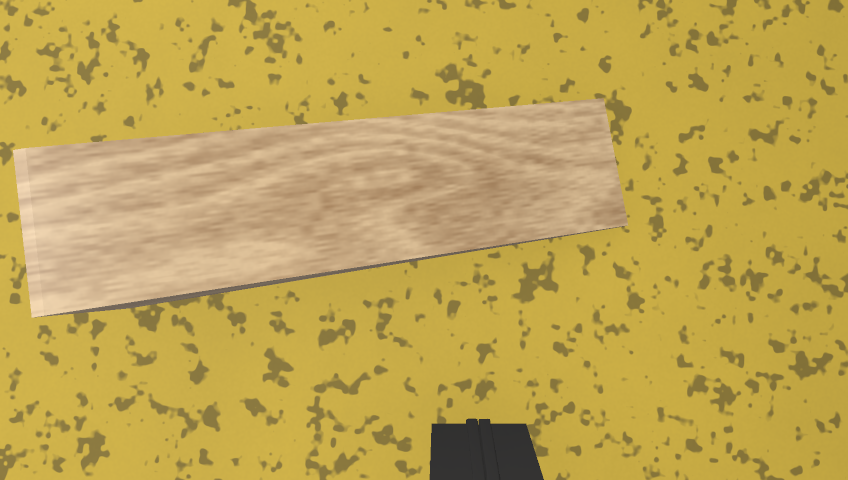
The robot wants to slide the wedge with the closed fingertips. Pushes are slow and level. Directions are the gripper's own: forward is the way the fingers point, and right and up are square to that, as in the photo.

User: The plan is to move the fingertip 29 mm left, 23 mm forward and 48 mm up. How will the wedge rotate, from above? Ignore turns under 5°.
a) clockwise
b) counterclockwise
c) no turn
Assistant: b

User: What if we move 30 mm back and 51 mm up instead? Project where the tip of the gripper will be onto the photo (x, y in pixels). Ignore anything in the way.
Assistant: (519, 270)

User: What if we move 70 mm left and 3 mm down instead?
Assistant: (107, 463)
